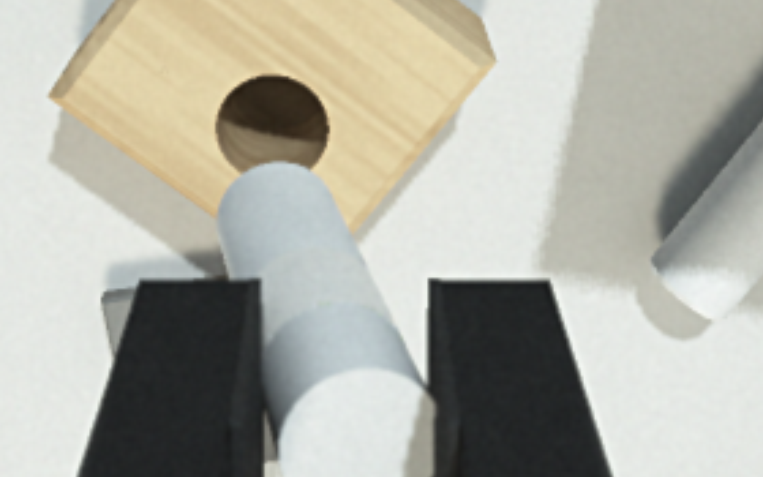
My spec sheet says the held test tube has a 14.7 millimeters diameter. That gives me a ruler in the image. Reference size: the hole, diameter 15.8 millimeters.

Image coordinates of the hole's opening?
(272, 129)

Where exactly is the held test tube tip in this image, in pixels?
(275, 216)

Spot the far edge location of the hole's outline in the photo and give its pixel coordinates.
(265, 182)

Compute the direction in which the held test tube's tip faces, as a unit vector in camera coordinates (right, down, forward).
[-0.17, -0.27, 0.95]

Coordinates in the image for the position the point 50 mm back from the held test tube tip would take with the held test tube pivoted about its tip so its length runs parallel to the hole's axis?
(252, 411)

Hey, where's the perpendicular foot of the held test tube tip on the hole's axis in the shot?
(262, 201)

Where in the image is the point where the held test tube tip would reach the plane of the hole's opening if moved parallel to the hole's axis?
(284, 143)

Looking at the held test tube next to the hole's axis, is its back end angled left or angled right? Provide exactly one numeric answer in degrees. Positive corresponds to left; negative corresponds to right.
-10

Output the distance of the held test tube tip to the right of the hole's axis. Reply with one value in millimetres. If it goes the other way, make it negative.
1.9

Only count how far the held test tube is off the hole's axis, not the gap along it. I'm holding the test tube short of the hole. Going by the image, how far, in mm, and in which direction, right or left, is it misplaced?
1.9 mm, right

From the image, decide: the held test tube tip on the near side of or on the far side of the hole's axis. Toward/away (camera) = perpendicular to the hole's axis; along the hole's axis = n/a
Far side

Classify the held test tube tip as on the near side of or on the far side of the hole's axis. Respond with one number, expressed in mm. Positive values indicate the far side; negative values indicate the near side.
1.8

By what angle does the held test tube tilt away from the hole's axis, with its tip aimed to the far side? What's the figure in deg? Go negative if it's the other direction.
1
